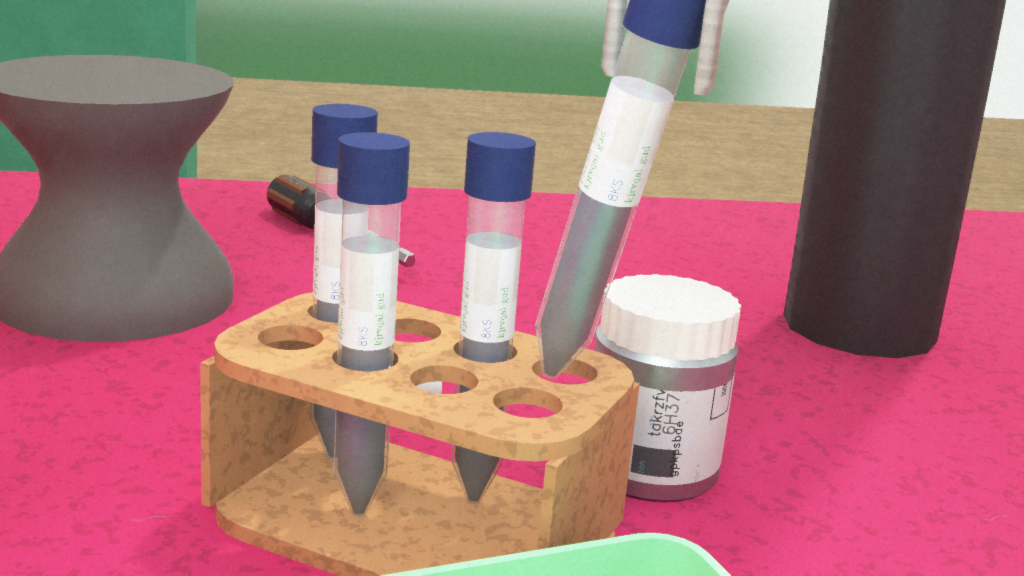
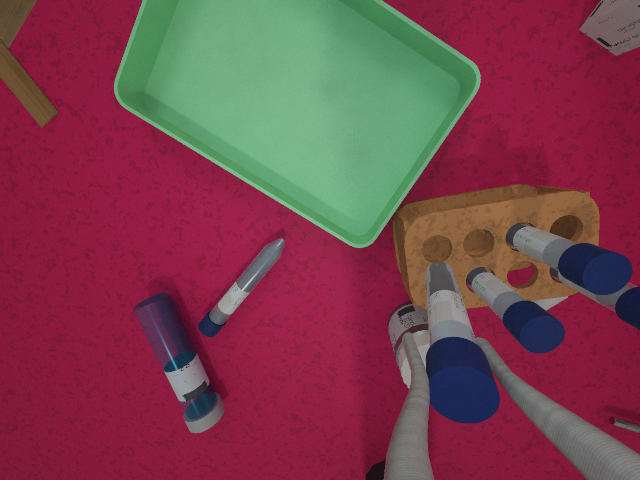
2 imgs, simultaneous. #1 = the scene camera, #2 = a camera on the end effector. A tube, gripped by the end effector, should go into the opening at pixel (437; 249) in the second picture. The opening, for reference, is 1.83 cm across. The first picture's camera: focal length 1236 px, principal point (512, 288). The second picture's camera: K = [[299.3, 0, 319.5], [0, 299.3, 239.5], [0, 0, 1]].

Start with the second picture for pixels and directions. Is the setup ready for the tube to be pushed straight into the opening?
No. Swing the tube's back end 13° right, pivoting on its tip. Shift the tube 10 mm toward the top of the picture. Then guide it straight in.
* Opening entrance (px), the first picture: (527, 402)
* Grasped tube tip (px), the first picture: (549, 375)
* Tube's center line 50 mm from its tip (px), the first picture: (603, 208)
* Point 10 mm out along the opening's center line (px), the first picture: (531, 367)
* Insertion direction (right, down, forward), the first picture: [-0.08, 0.94, 0.34]
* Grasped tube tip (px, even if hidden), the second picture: (438, 266)
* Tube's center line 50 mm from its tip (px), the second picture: (444, 301)
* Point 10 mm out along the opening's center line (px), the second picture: (442, 254)
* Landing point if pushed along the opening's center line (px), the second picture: (436, 264)
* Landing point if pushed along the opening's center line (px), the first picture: (548, 390)
